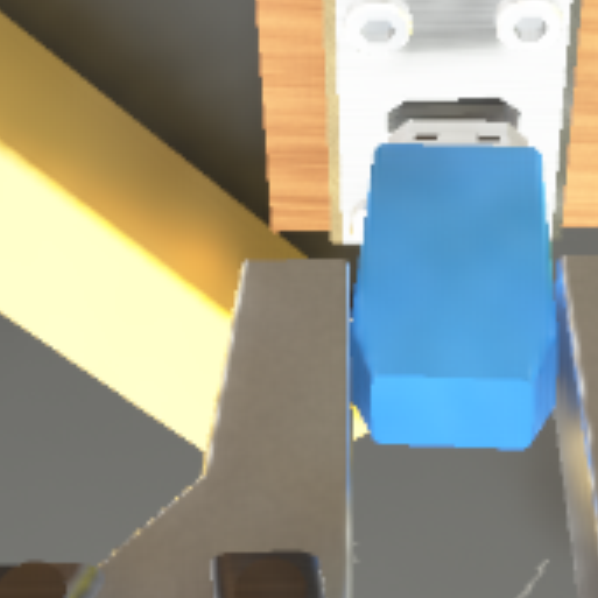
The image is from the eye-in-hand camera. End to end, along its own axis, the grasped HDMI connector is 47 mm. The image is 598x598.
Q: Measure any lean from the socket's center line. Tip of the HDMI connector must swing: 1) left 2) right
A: 1
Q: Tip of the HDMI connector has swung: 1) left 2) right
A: 2
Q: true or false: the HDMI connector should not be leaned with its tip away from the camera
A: true
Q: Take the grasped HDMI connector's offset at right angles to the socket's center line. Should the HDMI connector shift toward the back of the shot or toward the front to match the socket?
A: Toward the back
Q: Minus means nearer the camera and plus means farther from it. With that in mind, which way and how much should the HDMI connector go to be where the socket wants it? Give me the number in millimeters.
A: +3.4 mm
